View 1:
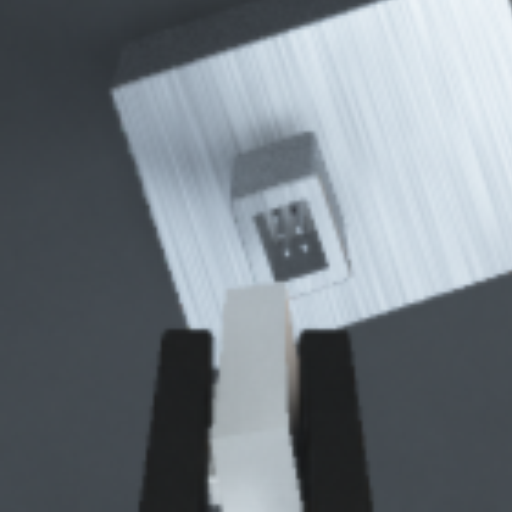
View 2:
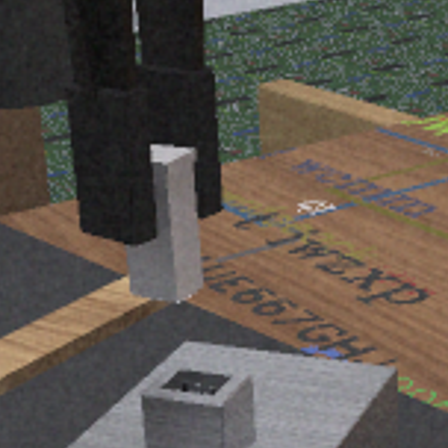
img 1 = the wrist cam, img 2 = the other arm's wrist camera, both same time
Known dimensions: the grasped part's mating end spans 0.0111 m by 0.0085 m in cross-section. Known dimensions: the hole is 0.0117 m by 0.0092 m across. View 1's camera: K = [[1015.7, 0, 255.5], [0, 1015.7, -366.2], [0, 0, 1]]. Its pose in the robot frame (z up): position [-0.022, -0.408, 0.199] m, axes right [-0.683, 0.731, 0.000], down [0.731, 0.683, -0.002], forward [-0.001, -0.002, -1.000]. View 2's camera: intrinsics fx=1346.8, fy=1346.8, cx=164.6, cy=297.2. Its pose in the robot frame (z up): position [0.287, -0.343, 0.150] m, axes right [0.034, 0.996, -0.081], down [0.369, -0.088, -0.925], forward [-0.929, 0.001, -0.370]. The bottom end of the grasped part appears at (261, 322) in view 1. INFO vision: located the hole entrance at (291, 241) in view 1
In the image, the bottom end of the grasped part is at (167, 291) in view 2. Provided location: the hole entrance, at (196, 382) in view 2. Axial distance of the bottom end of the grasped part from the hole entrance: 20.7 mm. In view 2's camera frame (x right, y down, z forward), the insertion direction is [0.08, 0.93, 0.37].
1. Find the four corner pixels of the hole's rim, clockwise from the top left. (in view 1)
(252, 216), (306, 198), (329, 267), (275, 285)
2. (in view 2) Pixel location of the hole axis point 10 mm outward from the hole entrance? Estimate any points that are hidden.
(192, 335)
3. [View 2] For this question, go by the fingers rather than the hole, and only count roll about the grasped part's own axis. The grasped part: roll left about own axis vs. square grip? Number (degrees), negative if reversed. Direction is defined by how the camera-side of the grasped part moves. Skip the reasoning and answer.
-9
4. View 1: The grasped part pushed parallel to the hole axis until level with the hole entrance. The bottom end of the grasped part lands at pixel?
(260, 235)
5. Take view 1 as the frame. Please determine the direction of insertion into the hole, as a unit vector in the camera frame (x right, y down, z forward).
[0.00, 0.00, 1.00]
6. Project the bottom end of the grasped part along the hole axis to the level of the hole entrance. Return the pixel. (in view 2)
(175, 390)
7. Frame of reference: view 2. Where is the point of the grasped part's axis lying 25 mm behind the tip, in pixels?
(155, 166)
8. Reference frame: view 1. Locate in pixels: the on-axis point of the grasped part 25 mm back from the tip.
(258, 469)
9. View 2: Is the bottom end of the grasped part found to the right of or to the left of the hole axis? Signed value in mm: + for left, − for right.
+4.2
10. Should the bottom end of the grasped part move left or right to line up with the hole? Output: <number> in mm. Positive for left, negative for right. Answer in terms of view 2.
-4.2
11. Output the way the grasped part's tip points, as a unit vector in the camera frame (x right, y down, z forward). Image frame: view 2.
[0.09, 0.92, 0.38]
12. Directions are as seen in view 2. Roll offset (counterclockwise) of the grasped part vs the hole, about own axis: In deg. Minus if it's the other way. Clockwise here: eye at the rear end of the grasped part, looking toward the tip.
-9
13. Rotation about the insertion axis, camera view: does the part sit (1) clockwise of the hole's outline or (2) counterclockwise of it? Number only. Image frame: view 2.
1
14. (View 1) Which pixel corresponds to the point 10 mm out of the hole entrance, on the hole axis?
(293, 281)
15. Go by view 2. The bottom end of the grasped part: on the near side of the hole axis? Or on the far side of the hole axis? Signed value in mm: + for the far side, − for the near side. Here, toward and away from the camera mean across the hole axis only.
-2.7
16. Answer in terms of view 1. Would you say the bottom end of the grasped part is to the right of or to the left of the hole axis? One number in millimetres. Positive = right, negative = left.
-4.9
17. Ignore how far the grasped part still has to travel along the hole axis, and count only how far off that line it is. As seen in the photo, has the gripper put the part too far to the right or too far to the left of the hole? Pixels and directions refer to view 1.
It has put it too far to the left.
